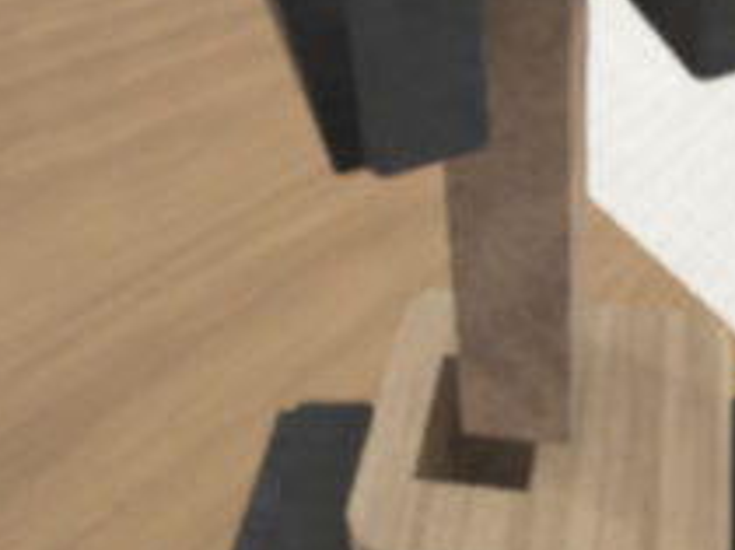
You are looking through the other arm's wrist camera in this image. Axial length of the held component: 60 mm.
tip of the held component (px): (527, 381)
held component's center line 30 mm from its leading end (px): (517, 63)
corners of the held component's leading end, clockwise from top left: (488, 321), (586, 330), (570, 448), (463, 436)
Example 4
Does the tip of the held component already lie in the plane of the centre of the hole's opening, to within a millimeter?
yes
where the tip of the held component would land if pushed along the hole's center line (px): (527, 384)
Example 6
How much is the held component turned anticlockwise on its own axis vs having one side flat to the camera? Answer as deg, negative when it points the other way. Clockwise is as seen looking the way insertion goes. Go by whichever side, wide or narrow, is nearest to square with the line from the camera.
-10
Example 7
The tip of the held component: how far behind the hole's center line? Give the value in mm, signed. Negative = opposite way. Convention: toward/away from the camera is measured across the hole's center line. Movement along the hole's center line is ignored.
2.9
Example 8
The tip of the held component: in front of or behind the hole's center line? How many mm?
behind, 2.9 mm
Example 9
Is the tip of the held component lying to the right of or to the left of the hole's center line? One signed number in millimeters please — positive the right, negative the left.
3.3
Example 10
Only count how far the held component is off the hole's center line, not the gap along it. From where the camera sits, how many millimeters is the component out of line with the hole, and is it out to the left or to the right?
3.3 mm, to the right
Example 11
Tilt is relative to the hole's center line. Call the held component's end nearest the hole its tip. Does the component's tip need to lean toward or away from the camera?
It needs to lean toward the camera.
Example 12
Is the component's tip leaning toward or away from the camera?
It's leaning away from the camera.
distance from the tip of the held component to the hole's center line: 4.4 mm
